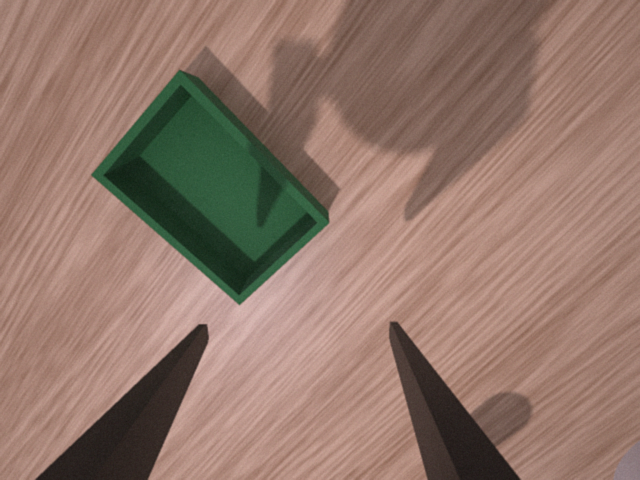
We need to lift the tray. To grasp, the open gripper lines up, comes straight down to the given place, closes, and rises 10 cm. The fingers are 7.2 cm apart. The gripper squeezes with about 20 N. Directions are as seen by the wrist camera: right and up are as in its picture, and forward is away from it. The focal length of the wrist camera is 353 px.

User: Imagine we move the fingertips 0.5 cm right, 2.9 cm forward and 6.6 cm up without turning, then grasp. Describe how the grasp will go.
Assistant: It's held firmly, and lifts cleanly.

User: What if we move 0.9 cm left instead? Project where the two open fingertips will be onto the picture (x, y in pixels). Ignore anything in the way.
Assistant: (184, 331) and (365, 328)

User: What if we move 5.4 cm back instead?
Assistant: (137, 388) and (433, 385)

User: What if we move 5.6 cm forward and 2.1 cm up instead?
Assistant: (240, 267) and (369, 266)
